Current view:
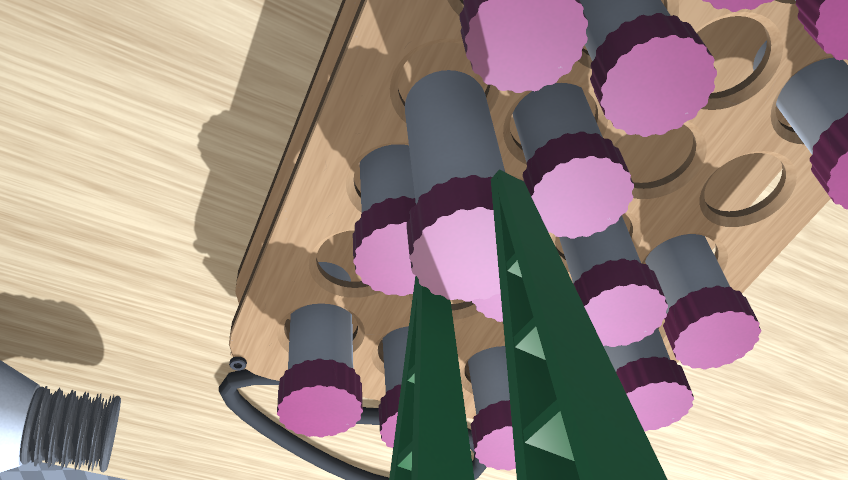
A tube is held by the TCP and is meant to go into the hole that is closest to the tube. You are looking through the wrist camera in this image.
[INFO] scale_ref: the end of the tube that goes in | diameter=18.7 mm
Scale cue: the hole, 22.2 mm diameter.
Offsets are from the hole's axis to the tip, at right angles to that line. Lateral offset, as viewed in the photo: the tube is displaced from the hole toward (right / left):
Left
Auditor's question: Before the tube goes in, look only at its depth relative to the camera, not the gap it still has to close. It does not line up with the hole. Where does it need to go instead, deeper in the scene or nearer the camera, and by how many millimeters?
Deeper in the scene, 1 mm
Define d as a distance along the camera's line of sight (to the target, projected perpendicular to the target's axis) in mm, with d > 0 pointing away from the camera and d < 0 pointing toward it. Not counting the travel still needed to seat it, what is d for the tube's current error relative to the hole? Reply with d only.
-1
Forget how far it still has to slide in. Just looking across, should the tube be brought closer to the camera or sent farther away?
farther away
